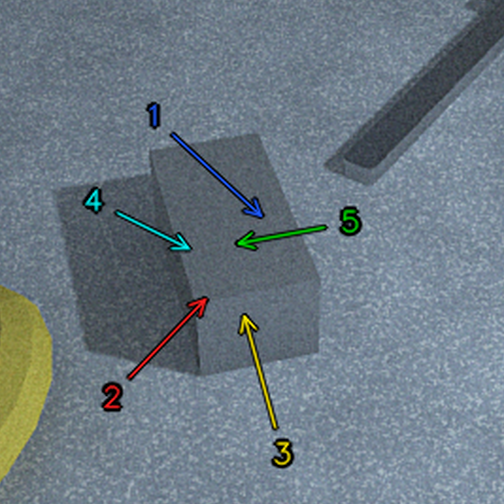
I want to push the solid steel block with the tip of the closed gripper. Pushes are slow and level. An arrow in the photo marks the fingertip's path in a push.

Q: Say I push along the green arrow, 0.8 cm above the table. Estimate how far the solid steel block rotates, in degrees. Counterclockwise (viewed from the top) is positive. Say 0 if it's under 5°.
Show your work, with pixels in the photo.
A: The push goes from [324, 227] to [238, 243].
In the photo, it goes mostly left.
The center of mass is at [231, 248]. Projected to the push's height, it's at [232, 272].
The push's line passes above the center of mass.
Pushing left, above the center of mass, turns it counterclockwise.
Answer: 22
